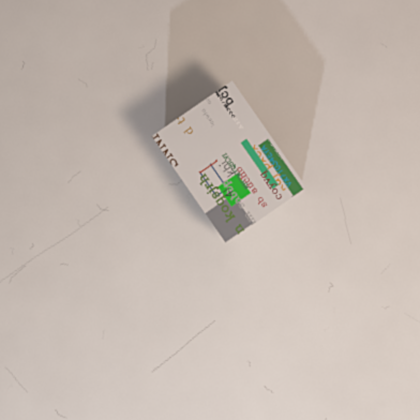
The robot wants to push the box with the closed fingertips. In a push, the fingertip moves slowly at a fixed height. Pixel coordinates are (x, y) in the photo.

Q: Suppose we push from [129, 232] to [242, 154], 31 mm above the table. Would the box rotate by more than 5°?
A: No
